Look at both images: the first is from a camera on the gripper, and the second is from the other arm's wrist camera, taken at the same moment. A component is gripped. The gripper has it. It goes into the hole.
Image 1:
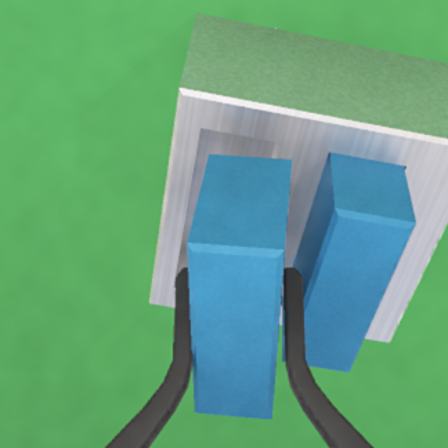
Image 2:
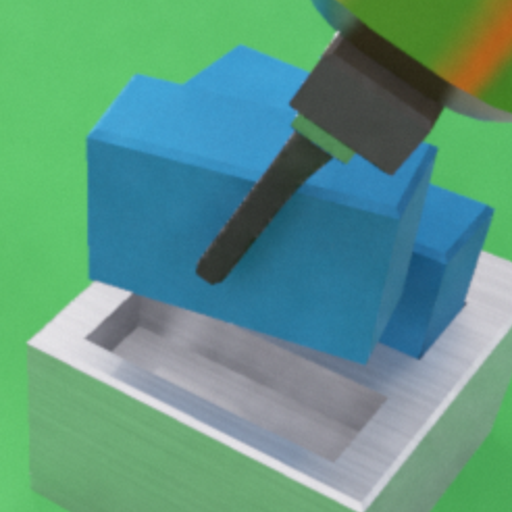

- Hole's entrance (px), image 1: (222, 221)
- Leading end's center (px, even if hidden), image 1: (248, 244)
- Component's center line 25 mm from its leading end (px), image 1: (235, 333)
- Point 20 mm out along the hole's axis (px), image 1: (215, 285)
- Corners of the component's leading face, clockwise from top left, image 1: (214, 156), (286, 160), (275, 317), (216, 312)
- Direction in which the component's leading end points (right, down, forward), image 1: [0.10, -0.66, 0.74]
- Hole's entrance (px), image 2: (231, 367)
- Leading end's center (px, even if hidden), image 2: (240, 292)
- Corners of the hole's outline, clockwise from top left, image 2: (83, 338), (141, 283), (388, 397), (334, 463)
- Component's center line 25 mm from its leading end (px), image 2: (256, 152)
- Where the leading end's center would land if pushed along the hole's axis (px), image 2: (233, 339)
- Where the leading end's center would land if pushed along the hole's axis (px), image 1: (249, 215)
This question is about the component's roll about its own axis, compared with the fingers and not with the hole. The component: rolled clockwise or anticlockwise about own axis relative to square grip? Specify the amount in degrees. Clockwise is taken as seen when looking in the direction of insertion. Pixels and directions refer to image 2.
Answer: Clockwise, 1 degree
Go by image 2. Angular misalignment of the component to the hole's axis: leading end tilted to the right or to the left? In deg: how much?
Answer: Right, 1 degree
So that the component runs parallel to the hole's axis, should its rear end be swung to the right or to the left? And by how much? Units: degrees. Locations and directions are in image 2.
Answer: Right, 1 degree
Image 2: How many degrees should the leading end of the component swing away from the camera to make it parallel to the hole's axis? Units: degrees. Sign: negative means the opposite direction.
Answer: -3
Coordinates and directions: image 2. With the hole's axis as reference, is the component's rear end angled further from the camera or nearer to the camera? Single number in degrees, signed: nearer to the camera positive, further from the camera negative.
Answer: 3
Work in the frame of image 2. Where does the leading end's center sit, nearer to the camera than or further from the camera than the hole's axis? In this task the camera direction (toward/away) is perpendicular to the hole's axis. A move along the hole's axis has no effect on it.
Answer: Further
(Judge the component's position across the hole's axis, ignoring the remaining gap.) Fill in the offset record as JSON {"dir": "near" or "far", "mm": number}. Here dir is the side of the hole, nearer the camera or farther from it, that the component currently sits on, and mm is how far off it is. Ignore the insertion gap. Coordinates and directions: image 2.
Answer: {"dir": "far", "mm": 6}
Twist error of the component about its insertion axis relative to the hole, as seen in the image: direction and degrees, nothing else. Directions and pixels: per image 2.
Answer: counterclockwise 10°
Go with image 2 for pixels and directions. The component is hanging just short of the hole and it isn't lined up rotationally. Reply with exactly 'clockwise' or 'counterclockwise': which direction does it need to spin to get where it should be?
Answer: clockwise
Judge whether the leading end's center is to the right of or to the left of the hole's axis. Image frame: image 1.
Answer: Right
